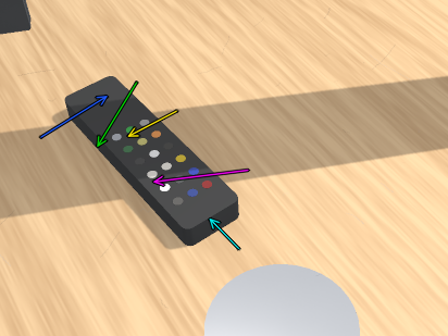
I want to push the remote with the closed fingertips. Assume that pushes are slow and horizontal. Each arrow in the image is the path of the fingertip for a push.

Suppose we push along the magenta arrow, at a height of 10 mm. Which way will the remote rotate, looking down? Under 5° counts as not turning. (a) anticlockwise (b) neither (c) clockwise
c
